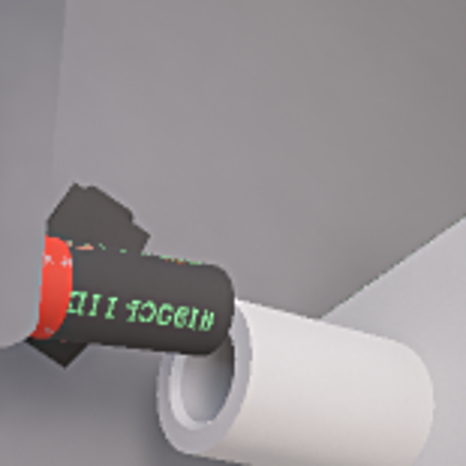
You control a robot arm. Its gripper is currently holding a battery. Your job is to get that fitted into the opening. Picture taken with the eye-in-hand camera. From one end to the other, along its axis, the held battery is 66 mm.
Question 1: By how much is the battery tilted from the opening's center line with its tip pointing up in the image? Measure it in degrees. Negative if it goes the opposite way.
5

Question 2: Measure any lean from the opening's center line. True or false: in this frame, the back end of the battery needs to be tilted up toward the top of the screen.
True

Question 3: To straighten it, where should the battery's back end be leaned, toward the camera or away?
It should be leaned away from the camera.

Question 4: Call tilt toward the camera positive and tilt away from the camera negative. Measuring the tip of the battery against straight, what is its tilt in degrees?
-4°

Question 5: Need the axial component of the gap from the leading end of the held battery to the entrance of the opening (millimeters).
1.0

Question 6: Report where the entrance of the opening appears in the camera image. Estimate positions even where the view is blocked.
(200, 374)

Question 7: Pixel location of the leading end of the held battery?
(206, 310)

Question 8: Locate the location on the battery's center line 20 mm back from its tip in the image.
(120, 298)

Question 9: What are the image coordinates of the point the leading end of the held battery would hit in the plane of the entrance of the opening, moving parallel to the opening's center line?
(211, 312)

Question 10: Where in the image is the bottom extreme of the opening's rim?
(188, 420)

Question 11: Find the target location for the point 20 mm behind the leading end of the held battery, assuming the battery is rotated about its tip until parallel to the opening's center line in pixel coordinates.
(118, 288)

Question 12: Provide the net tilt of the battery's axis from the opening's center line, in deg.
6
